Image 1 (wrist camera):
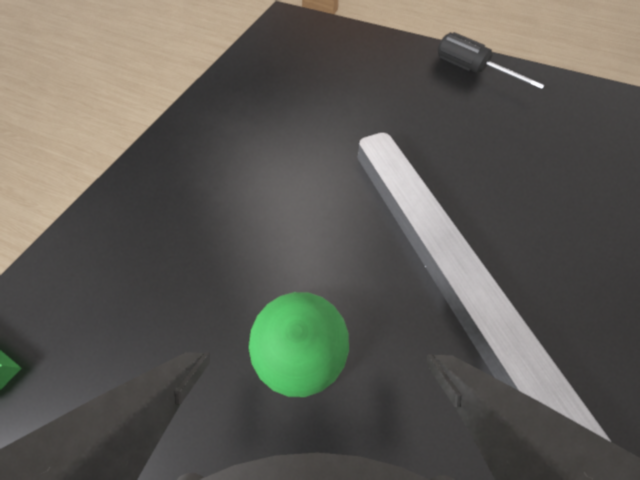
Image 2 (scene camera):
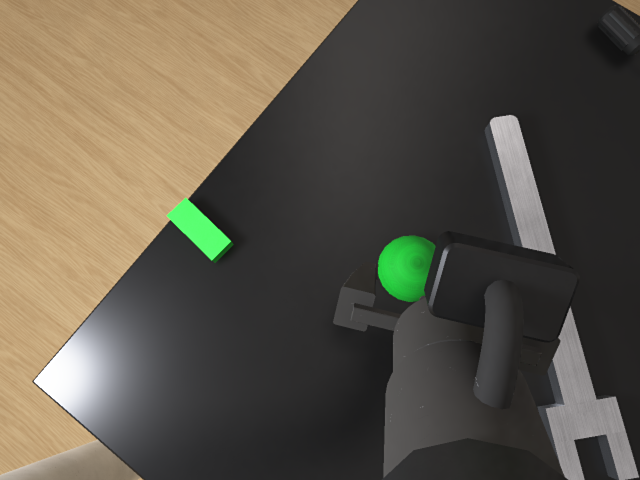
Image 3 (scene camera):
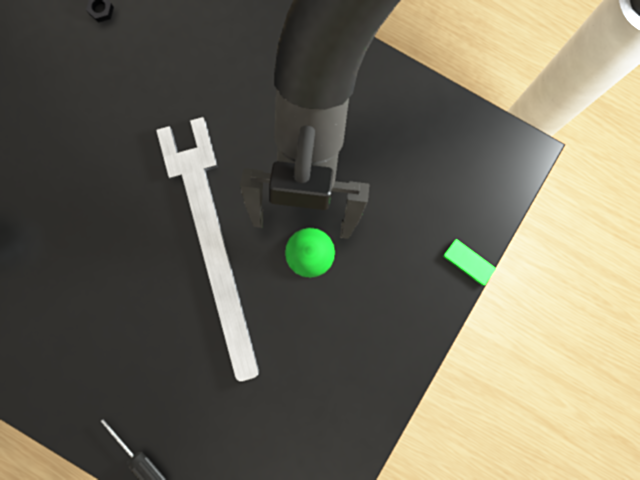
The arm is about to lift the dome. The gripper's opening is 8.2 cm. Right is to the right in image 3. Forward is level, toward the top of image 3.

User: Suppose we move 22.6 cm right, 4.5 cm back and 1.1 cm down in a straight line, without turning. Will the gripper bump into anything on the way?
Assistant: No.
